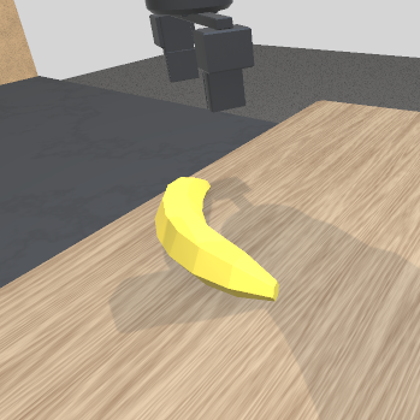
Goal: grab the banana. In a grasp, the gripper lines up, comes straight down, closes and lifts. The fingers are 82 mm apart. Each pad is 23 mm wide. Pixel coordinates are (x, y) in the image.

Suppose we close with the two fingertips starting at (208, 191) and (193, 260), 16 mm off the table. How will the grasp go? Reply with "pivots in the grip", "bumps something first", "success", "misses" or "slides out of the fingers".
bumps something first
